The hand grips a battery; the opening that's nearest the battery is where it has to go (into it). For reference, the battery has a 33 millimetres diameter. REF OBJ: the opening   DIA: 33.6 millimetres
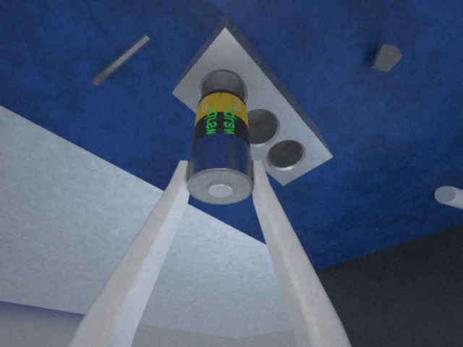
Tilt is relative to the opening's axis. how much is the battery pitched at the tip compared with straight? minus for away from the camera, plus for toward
+10°
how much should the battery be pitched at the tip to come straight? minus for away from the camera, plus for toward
-10°
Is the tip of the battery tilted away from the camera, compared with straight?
No
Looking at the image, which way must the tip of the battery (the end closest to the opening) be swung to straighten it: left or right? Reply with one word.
right
